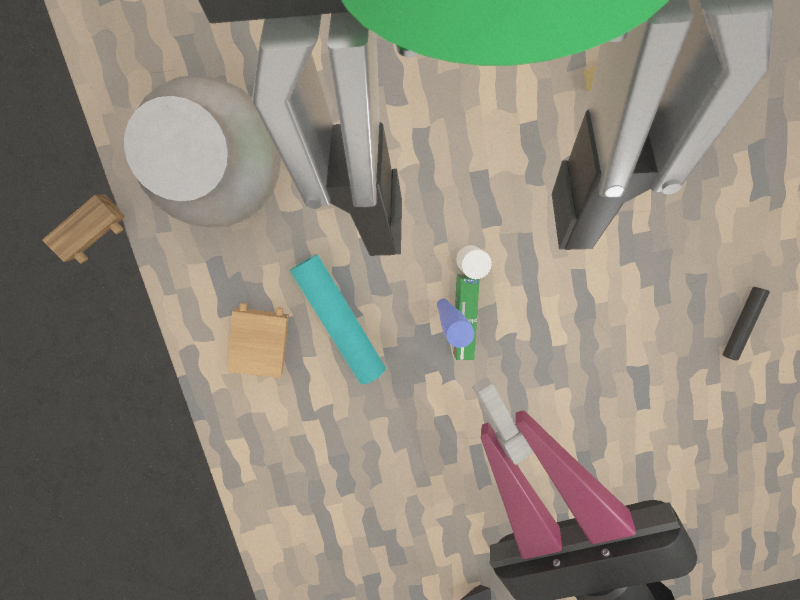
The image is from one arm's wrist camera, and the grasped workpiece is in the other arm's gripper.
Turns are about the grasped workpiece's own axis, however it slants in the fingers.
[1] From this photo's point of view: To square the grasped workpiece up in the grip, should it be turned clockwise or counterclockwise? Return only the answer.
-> clockwise
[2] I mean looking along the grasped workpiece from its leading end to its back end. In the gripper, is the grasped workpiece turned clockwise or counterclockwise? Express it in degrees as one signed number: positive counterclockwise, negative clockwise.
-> 28
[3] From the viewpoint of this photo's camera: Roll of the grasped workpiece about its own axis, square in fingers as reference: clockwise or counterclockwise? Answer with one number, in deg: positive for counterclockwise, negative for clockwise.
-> 28
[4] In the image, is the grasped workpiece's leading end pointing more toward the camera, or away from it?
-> toward
